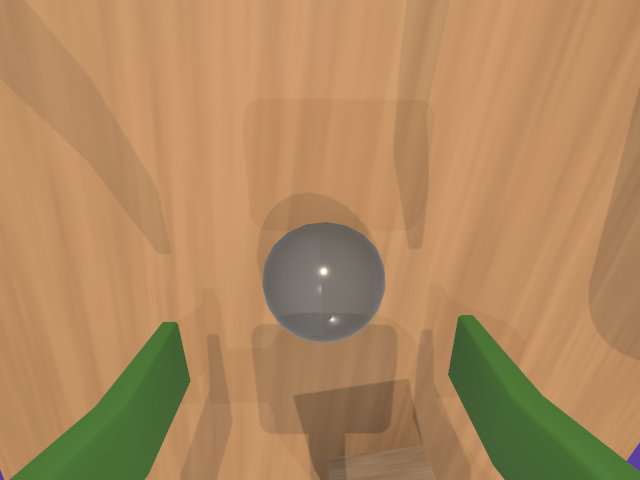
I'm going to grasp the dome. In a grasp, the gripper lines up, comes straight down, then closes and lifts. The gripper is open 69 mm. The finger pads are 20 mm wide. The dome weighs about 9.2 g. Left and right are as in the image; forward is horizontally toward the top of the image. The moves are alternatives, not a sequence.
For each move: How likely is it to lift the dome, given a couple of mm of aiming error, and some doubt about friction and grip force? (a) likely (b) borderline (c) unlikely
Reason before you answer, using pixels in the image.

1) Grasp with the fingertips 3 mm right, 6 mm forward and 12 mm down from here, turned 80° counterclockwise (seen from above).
Open fingertips: (309, 394) and (353, 187)
Their height above the table: 14 mm
Way in: clear.
The fingers overlap it by 6 mm from their tips.
They meet a corner or a slope.
That's too steep for friction to hold.
Answer: c

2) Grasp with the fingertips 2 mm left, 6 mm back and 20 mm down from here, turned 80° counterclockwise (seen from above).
Open fingertips: (297, 400) and (331, 221)
Their height above the table: 6 mm
Way in: clear.
The fingers overlap it by 14 mm from their tips.
Width at the pads: 36 mm
Once gripped, the pads press on it about 20° from head-on.
Weight: about 9.2 g
Center of mass: (324, 291), 1 mm horizontally from the middle of where it's gripped
The pads can hold that.
Answer: a
